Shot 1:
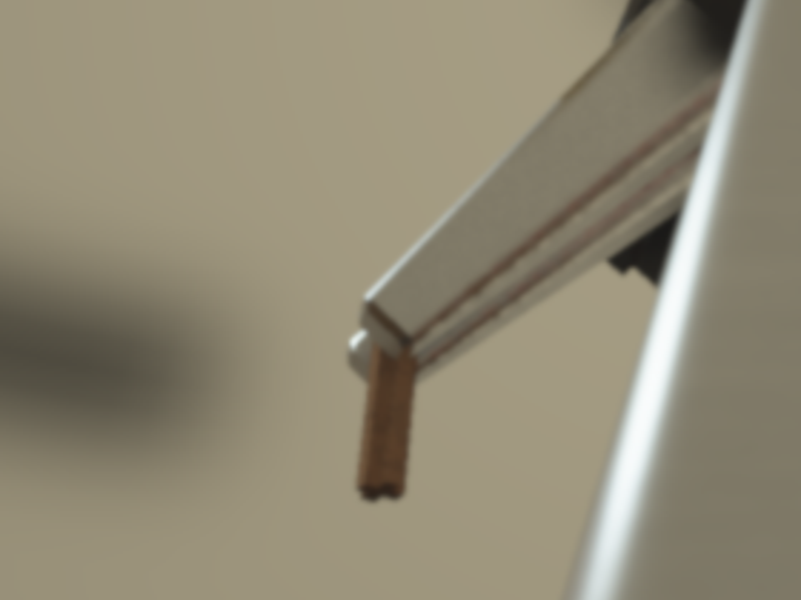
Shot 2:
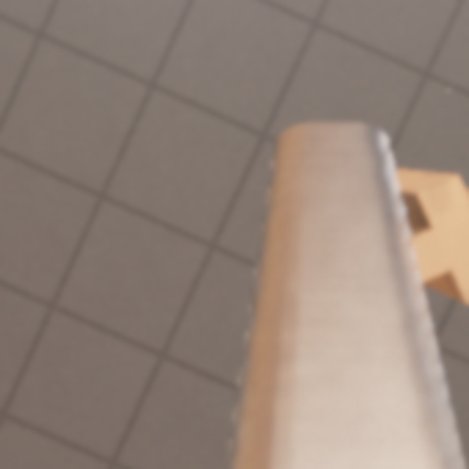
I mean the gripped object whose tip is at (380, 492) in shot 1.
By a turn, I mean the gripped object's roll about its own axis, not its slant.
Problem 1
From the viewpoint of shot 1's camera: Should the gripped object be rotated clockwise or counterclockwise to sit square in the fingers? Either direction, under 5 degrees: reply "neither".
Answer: counterclockwise
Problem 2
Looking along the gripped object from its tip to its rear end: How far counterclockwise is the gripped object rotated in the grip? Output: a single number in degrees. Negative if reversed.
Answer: -24
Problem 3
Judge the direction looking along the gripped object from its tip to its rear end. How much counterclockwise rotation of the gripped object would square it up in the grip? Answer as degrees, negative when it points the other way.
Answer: 24
